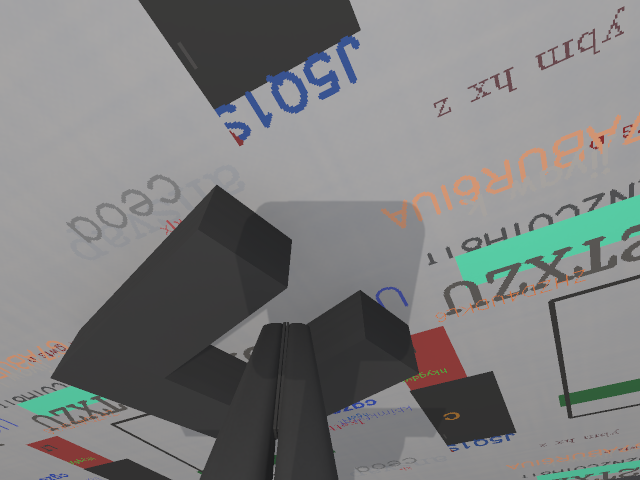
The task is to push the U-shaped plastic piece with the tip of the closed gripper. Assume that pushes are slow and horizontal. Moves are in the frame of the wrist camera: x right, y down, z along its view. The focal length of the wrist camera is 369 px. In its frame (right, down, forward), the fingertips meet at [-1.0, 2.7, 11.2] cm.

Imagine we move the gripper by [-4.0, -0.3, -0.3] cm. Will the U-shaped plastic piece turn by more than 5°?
Yes
